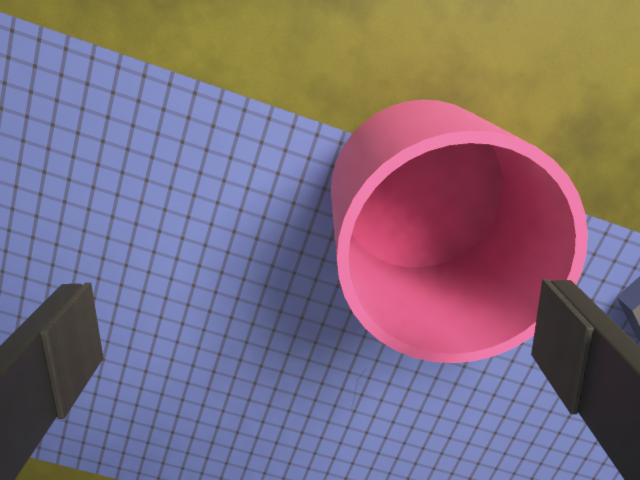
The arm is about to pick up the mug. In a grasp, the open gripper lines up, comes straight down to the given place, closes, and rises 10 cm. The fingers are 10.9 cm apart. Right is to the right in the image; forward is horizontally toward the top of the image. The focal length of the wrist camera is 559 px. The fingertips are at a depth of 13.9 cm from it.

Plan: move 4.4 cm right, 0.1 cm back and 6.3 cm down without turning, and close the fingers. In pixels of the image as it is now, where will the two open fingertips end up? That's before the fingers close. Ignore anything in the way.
(286, 235) and (592, 233)

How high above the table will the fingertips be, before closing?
4.6 cm

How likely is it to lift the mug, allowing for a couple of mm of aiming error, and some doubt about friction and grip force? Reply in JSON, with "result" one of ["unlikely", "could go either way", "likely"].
{"result": "likely"}

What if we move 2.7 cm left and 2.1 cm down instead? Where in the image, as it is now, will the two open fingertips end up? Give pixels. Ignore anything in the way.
(29, 284) and (413, 281)

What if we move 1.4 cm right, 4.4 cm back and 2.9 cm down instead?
(192, 397) and (526, 394)
